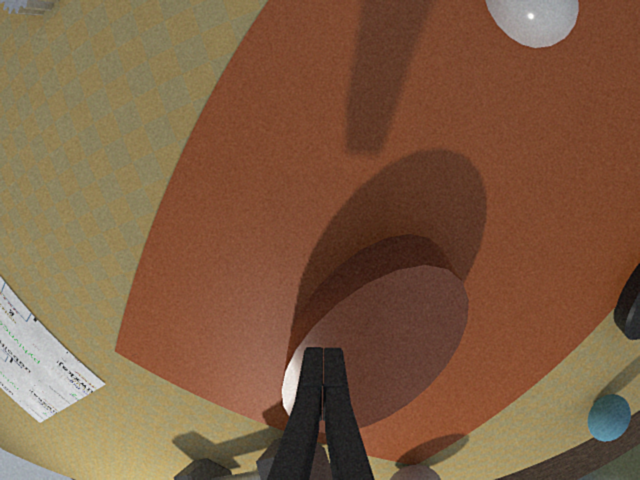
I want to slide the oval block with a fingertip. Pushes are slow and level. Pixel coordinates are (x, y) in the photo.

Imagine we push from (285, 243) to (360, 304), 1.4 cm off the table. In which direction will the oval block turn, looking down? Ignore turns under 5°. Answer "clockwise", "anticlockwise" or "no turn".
clockwise
